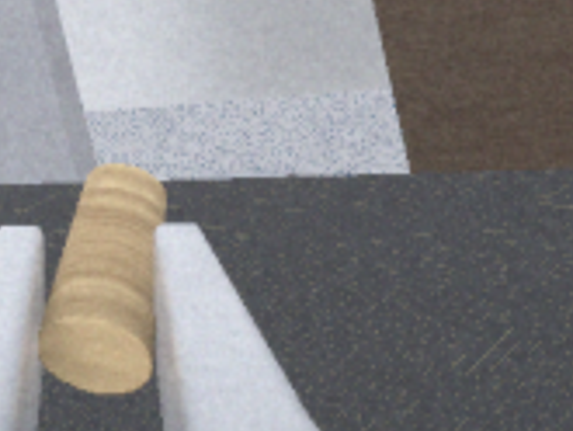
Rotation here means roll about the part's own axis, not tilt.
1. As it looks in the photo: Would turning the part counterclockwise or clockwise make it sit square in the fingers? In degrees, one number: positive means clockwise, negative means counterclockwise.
-16
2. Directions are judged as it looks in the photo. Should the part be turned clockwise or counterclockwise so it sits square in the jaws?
counterclockwise
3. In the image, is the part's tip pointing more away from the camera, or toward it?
away
